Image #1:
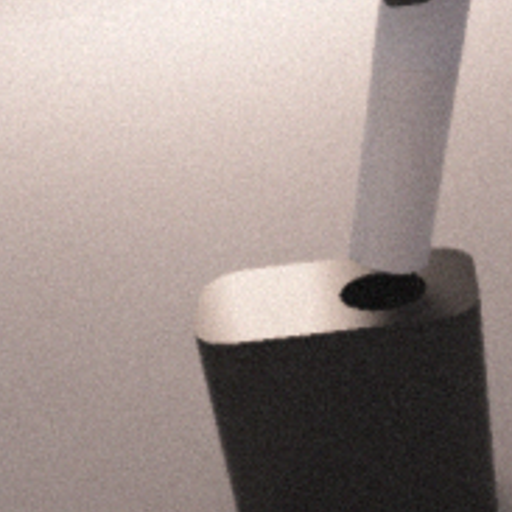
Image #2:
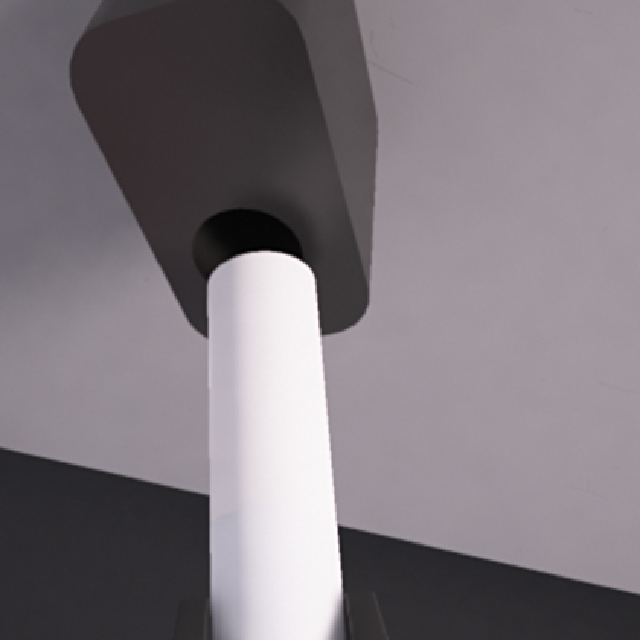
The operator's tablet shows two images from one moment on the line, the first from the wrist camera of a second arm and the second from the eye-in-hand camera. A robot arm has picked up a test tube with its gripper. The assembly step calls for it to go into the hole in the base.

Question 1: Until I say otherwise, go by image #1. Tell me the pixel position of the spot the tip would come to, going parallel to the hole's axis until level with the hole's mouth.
(390, 283)

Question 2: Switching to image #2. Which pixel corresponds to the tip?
(261, 283)

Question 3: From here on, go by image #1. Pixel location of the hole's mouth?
(382, 290)

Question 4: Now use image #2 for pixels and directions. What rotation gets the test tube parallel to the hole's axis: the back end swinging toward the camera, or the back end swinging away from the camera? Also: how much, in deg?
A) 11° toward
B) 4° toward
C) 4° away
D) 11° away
A

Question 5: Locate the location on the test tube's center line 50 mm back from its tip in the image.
(271, 493)

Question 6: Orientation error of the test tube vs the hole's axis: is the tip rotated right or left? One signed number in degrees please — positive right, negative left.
-11

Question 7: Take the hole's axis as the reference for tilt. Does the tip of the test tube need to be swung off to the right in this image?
Yes.

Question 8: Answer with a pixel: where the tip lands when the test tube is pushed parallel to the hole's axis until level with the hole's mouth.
(265, 261)

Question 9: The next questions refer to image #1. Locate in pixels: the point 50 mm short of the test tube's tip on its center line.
(412, 85)

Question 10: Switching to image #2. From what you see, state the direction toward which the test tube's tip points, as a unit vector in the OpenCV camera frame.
[-0.03, -0.90, 0.43]

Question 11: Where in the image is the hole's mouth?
(247, 256)

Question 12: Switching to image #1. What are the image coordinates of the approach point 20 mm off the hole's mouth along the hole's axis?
(374, 226)

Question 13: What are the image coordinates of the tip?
(387, 260)

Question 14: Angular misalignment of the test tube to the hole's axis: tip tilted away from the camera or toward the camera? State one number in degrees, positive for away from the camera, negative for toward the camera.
-5

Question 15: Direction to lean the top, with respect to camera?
Toward the camera.
